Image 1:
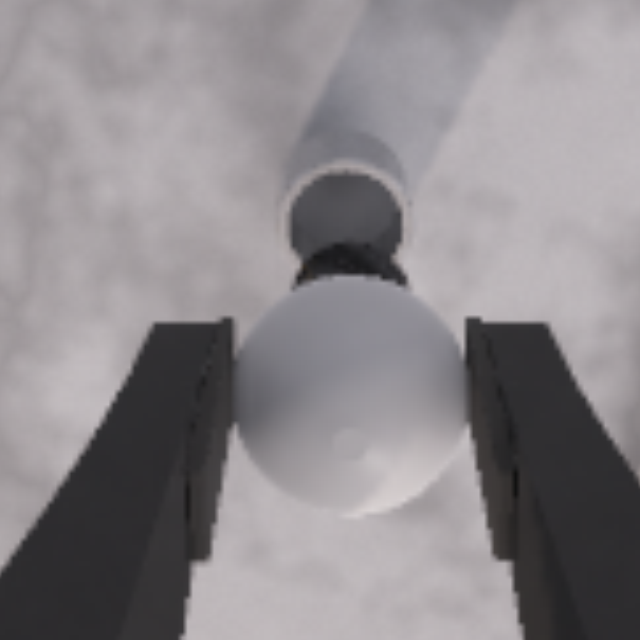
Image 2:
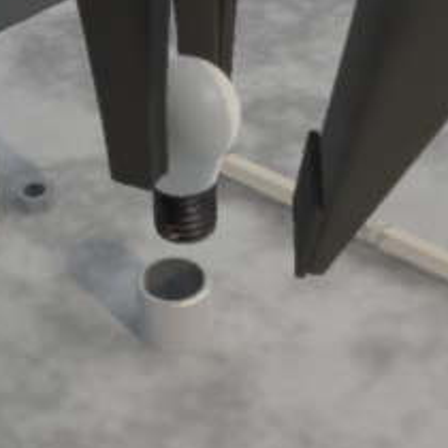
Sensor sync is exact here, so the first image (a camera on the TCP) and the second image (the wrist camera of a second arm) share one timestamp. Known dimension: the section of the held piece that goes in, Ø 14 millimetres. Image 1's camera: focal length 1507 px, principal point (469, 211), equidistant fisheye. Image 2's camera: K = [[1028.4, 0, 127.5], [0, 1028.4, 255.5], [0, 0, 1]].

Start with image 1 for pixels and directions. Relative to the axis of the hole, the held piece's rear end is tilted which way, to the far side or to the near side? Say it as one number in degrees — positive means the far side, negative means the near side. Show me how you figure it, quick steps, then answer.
If it were straight, the held piece would be seen about 19° from end-on
It's seen about 19° from end-on
Its rear end leans 19 - 19 = 0°
Answer: 0

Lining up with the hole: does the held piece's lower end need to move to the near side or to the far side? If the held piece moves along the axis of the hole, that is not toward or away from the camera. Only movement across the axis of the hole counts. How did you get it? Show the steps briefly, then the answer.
Image 1: leading end at (350, 296), hole at (345, 226)
Image 2: leading end at (185, 225), hole at (173, 278)
Let g be the gap along the axis, d the offset away from image 1's camera, and s the offset to the right in image 1
s ≈ 0.1 mm
In image 1 it looks 8.0 mm out along the axis: 0.28 g + 0.96 d = 8.0
In image 2 it looks 11.6 mm out along the axis: 0.73 g - 0.27 d + 0.62 s = 11.6
Solving: g = 17.0 mm, d = 3.4 mm
Answer: Near side
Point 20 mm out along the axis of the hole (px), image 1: (348, 277)
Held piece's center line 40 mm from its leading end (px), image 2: (179, 67)
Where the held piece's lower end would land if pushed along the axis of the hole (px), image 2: (187, 282)
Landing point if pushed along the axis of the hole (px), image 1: (347, 252)
